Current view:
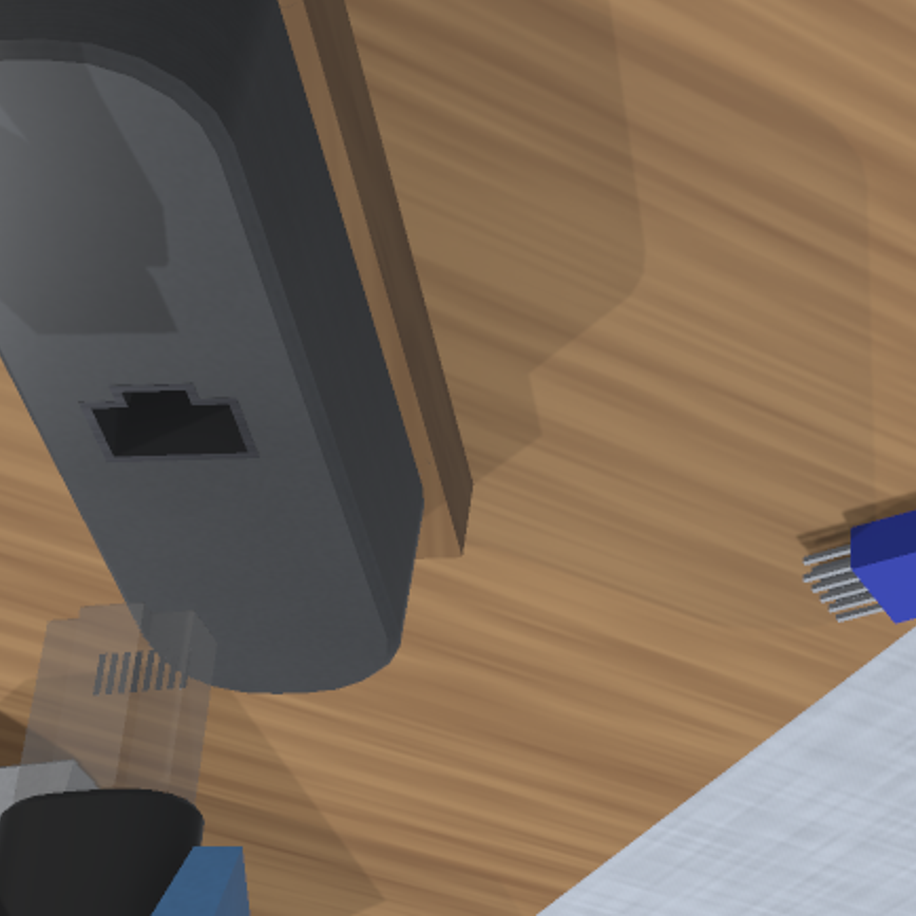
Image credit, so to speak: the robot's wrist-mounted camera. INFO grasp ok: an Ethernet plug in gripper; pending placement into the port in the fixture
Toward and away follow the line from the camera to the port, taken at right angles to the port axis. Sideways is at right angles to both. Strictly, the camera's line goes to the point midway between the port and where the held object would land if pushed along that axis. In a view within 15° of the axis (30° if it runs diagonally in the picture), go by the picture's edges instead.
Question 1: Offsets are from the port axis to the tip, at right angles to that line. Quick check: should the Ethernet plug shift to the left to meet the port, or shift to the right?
It should shift to the left.
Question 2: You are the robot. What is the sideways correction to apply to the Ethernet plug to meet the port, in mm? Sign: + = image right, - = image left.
-2 mm
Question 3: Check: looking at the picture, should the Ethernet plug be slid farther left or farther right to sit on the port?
Farther left
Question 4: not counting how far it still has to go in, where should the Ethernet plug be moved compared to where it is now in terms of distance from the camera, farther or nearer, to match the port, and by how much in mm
farther, 4 mm
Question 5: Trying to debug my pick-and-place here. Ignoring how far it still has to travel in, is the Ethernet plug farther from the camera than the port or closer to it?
Closer
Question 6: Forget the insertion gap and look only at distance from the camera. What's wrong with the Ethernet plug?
Too close to the camera.
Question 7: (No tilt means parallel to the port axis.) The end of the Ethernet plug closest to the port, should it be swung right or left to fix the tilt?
It should be swung right.
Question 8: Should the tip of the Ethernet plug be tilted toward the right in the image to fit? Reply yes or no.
yes
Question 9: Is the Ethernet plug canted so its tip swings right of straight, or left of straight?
Left
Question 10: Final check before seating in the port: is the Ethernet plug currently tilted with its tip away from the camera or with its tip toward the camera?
It is tilted with its tip 7° toward the camera.
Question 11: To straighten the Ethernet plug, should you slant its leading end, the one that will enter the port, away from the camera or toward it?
away
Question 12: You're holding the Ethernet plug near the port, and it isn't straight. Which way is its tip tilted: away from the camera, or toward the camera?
toward
